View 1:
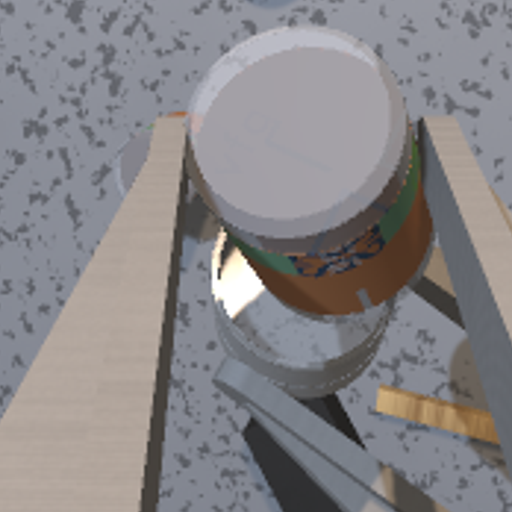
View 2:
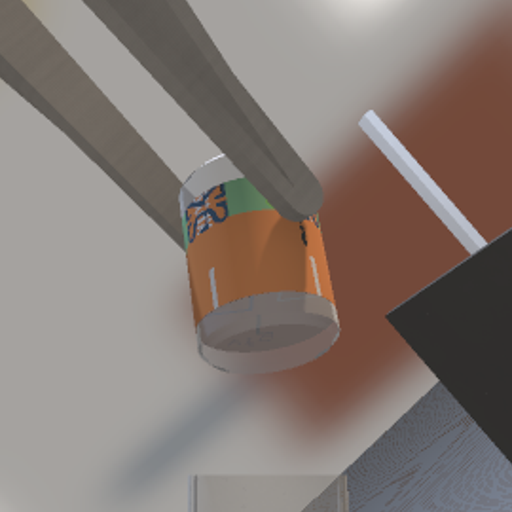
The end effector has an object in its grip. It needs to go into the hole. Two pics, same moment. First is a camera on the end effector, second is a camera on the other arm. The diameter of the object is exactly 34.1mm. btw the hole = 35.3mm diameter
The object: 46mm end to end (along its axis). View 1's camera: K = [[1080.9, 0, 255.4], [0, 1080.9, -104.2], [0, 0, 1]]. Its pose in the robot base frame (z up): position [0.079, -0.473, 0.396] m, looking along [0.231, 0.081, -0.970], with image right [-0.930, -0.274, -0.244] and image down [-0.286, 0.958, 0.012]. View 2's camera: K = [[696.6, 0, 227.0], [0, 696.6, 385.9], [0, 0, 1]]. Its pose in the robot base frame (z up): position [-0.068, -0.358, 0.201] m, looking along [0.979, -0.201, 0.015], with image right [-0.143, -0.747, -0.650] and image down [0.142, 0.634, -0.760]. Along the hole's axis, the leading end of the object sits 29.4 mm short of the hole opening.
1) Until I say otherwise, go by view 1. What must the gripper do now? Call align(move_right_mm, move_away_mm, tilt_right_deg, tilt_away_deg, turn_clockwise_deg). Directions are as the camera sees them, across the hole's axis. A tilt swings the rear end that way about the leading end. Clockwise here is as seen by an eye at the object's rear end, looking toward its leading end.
align(-5.8, 1.3, 13, 3, 0)
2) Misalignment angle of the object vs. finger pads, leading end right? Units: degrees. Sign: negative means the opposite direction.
+14
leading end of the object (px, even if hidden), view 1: (342, 229)
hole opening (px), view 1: (304, 271)
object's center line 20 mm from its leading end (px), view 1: (322, 187)
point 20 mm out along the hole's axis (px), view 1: (309, 235)
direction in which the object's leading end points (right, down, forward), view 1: [0.23, 0.59, 0.77]
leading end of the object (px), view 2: (270, 351)
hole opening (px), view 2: (267, 475)
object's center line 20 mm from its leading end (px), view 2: (258, 276)
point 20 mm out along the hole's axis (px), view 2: (266, 393)
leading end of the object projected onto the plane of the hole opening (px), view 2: (271, 475)
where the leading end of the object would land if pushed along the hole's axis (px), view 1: (331, 283)
